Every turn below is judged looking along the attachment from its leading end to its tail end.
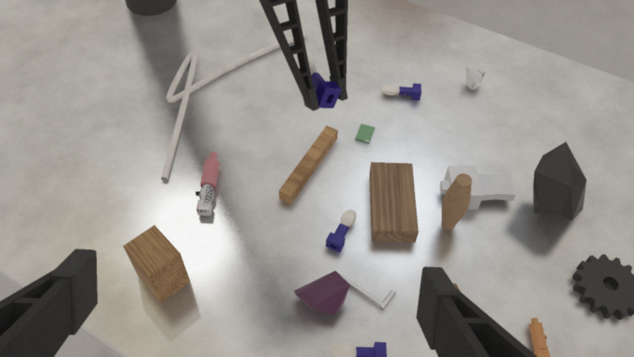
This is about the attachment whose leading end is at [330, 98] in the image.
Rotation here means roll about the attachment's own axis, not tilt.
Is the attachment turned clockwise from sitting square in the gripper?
yes
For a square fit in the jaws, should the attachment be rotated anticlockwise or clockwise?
anticlockwise
